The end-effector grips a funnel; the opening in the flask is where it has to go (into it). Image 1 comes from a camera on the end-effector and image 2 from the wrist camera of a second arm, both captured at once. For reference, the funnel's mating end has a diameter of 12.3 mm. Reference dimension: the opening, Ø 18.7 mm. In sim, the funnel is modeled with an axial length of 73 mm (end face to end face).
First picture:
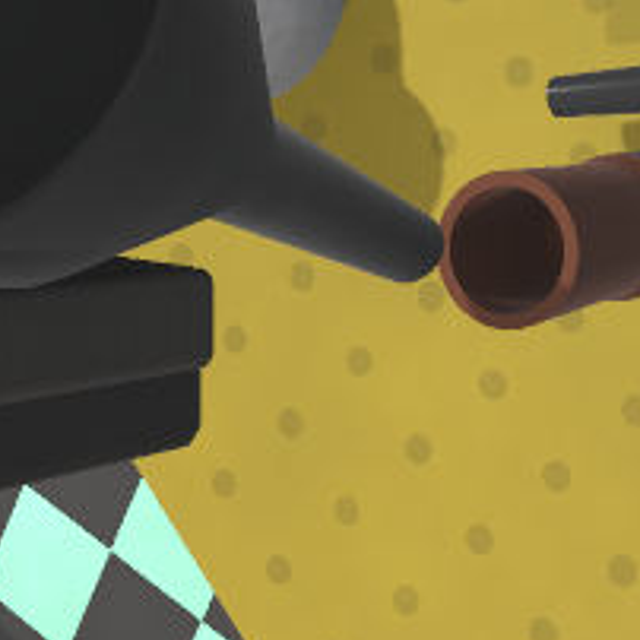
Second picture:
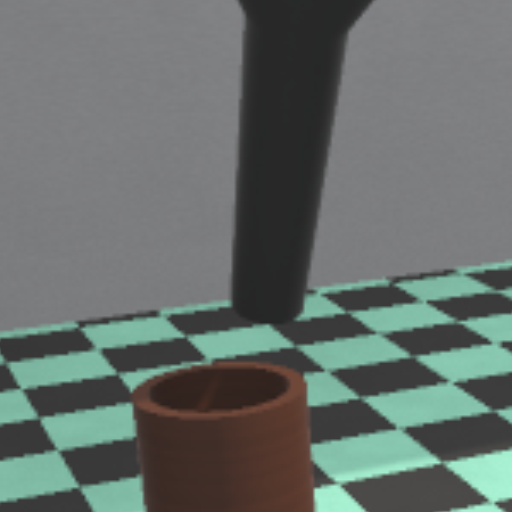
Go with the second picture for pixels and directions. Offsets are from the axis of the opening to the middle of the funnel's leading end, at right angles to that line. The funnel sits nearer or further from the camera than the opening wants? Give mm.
Further, 5.1 mm.

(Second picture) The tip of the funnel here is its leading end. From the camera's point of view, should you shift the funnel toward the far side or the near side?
The near side

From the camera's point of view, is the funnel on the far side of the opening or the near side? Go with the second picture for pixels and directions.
The far side

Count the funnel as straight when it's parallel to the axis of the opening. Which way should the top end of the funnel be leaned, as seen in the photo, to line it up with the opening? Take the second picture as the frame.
Left

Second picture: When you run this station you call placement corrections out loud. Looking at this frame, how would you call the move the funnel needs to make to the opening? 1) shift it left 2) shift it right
1

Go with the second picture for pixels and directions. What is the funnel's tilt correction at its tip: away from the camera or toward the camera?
The tip needs 19° toward the camera.

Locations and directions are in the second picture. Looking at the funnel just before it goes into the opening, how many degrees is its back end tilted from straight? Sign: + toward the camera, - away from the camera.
+19°
